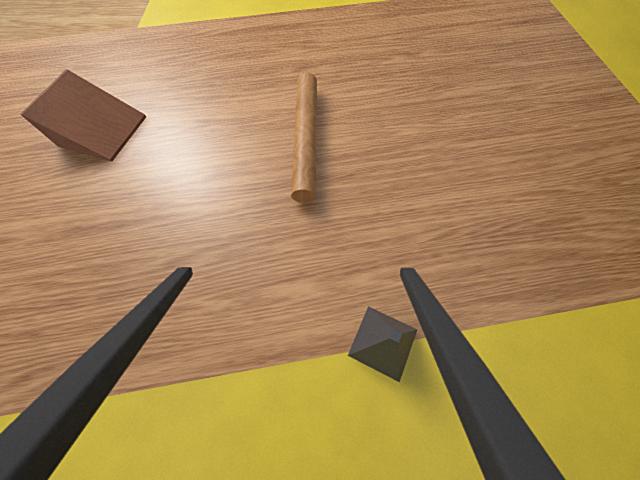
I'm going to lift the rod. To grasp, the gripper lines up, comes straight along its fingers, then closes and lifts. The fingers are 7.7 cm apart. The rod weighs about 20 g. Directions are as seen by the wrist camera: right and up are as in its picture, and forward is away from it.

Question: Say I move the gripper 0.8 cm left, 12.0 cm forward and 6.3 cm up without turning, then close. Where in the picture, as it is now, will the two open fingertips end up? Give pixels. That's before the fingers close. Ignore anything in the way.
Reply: (249, 173) and (347, 173)

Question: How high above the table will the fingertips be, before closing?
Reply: 1.1 cm

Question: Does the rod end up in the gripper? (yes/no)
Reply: yes
